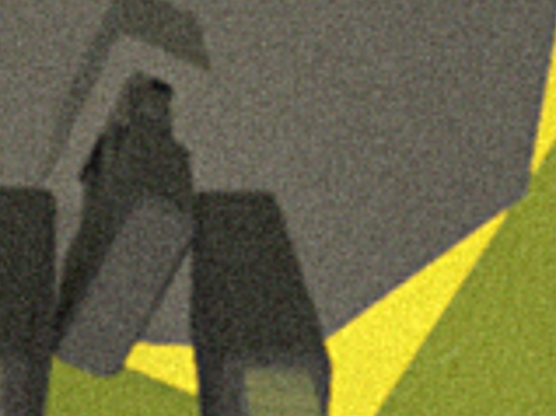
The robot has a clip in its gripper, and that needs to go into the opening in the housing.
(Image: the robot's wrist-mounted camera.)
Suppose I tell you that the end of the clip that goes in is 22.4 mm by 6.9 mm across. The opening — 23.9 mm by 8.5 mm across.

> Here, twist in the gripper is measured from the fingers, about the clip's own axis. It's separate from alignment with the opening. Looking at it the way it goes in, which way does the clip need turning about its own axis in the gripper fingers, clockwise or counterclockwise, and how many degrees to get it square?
25° counterclockwise
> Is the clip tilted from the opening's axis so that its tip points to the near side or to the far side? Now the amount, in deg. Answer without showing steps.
0°
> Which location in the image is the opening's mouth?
x=125, y=135
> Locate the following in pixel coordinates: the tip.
x=126, y=138
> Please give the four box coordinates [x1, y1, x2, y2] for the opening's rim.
[75, 67, 177, 200]
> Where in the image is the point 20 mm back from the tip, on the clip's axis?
x=125, y=192
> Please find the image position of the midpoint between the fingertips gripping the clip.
x=123, y=262
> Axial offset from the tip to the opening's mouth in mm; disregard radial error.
0.2 mm
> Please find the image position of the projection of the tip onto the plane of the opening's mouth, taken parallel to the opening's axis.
x=126, y=137
